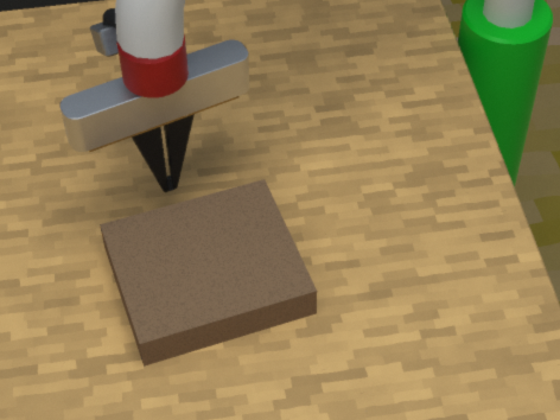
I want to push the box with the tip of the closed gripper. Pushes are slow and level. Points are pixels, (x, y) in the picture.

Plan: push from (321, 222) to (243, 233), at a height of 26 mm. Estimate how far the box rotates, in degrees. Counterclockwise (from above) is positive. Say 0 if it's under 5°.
9
